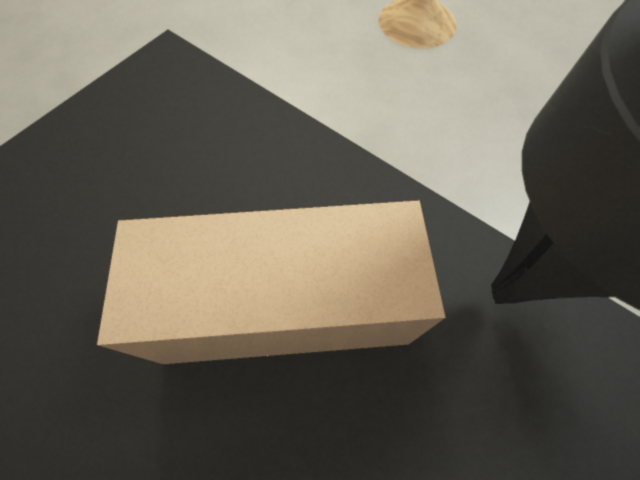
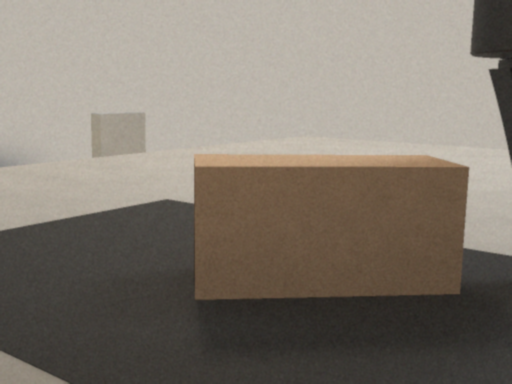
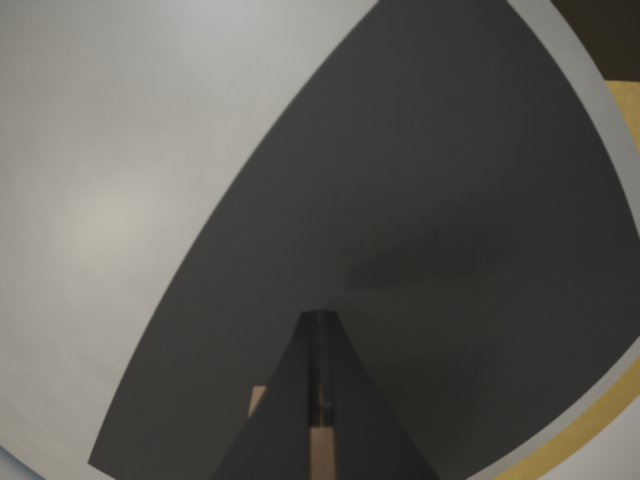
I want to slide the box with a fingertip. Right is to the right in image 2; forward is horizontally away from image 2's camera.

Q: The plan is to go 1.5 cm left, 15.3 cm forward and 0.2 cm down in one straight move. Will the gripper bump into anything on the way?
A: No.
